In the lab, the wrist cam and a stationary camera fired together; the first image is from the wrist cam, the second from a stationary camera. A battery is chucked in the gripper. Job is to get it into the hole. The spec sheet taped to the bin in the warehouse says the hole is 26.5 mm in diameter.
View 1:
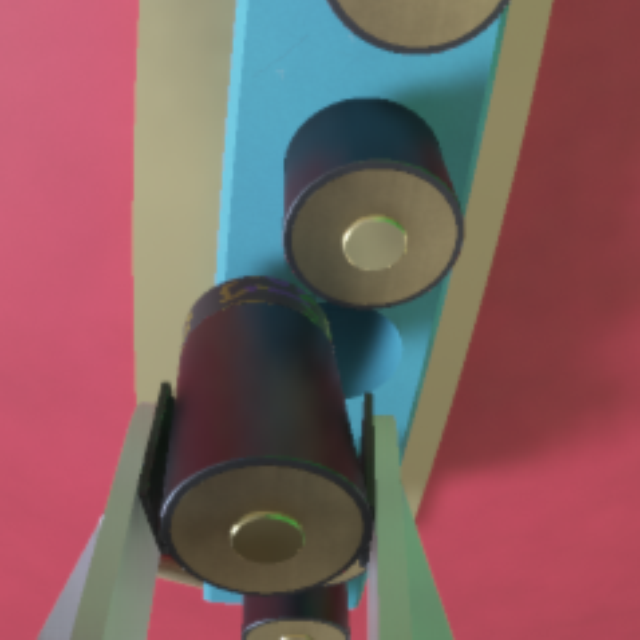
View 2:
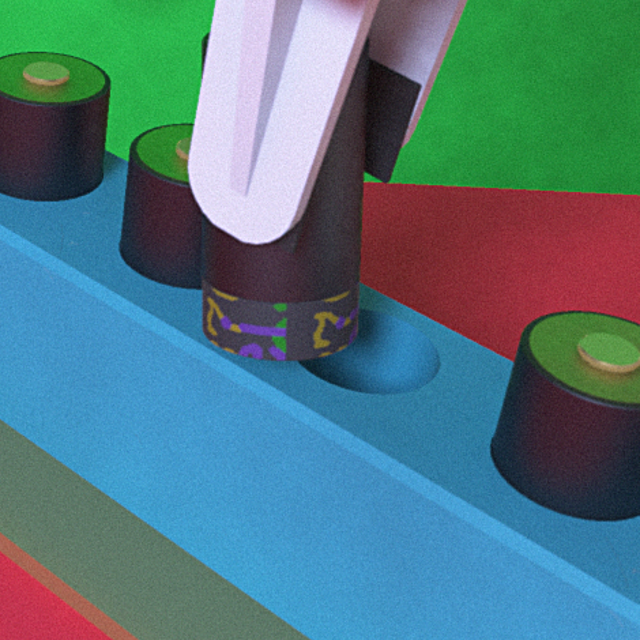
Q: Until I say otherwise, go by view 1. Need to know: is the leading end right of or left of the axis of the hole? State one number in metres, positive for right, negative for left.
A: -0.0141

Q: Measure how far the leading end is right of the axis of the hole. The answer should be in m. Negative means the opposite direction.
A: -0.0141

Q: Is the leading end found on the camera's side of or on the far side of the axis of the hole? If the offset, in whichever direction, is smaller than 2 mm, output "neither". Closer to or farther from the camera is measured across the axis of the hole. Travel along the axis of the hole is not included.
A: Camera's side

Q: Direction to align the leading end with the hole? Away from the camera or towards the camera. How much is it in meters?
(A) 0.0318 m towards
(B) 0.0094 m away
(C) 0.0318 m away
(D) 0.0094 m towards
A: B

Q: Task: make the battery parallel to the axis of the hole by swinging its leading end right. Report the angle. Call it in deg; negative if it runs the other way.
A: 3.7

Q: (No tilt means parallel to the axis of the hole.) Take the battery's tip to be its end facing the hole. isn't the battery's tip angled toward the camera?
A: no

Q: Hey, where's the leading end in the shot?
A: [256, 338]

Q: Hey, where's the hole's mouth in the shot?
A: [333, 353]

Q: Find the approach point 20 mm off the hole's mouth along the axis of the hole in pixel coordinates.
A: [338, 429]

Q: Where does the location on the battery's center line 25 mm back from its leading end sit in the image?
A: [260, 420]

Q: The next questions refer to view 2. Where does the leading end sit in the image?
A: [279, 329]

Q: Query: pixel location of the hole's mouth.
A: [363, 349]

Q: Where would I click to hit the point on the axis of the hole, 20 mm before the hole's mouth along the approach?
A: [383, 250]

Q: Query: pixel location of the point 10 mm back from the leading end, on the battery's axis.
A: [280, 274]

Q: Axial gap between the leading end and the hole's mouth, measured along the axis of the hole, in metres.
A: 0.0062 m

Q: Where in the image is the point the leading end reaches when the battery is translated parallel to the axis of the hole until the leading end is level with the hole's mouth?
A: [274, 359]

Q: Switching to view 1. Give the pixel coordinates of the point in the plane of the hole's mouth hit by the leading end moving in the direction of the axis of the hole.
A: [257, 317]

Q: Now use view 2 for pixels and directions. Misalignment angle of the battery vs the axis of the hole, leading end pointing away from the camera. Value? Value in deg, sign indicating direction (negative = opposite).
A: -8.1

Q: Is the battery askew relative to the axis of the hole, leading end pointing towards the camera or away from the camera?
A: Towards
